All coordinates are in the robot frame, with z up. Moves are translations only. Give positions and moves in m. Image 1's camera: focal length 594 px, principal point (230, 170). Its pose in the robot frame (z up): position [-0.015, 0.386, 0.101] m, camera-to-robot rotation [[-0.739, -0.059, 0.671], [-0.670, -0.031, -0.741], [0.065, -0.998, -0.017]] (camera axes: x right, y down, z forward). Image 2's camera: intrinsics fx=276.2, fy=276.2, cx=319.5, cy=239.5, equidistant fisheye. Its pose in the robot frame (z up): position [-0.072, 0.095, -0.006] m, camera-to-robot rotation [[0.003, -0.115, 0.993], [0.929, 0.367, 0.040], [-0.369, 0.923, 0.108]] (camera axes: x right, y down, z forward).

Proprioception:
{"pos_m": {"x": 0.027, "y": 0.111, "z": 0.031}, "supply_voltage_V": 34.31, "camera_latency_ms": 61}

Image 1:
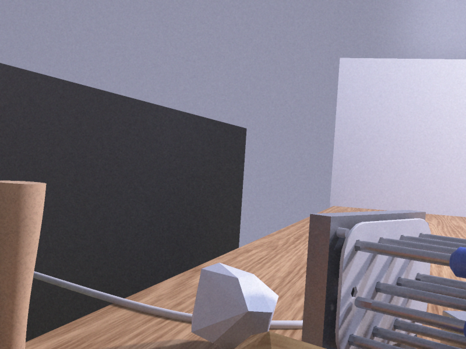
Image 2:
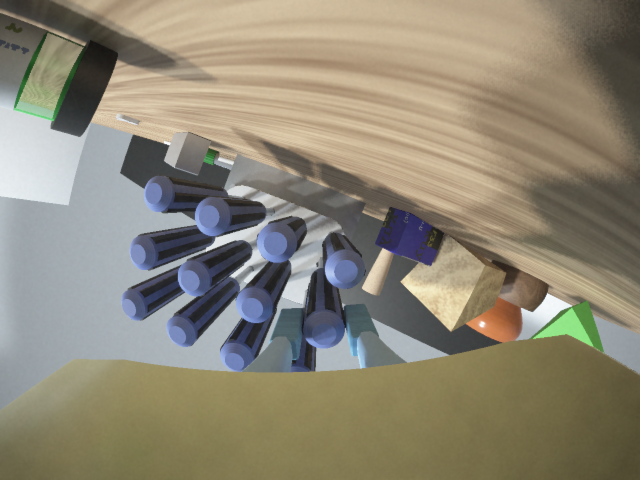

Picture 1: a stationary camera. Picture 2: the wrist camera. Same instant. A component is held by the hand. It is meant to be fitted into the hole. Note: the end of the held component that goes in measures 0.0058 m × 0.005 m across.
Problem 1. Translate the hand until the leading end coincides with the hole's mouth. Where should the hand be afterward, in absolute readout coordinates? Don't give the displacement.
{"x": 0.029, "y": 0.111, "z": 0.035}
